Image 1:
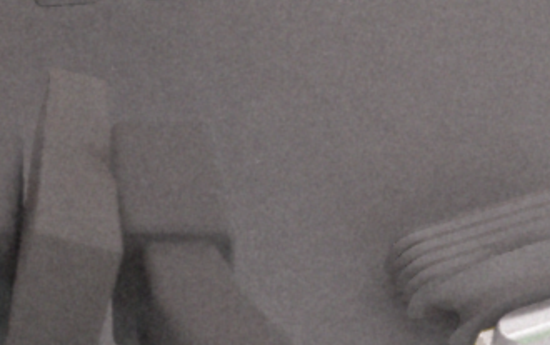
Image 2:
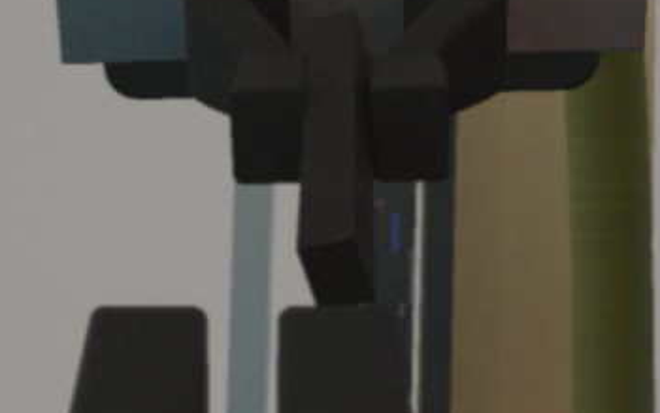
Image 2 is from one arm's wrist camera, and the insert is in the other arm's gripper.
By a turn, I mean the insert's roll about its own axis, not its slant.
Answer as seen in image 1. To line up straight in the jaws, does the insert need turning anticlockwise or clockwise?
anticlockwise
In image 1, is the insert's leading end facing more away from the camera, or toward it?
away
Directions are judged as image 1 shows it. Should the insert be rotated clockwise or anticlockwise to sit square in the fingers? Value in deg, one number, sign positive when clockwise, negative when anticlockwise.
-14
